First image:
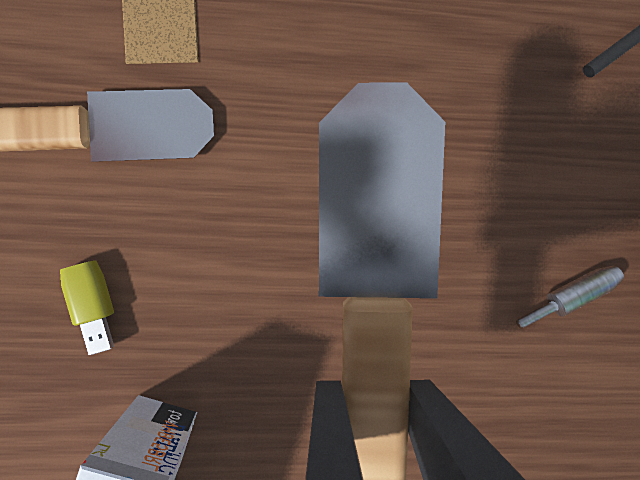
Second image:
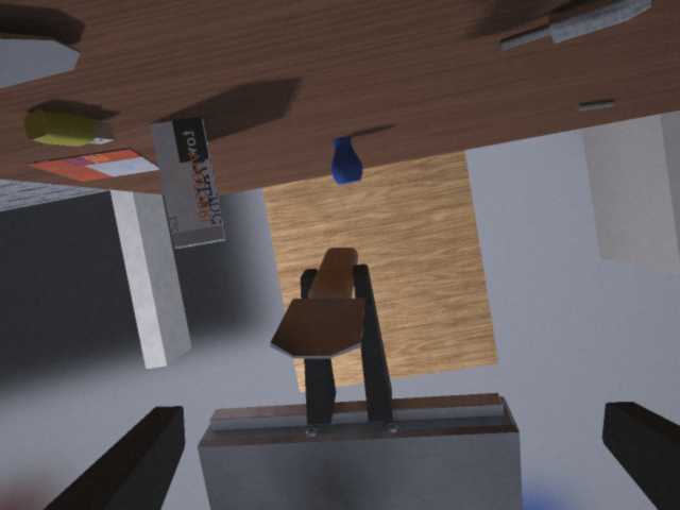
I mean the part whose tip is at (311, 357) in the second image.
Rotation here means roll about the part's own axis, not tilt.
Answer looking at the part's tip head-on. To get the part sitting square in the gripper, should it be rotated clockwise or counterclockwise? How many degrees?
counterclockwise, 4 deg
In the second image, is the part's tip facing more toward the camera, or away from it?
toward
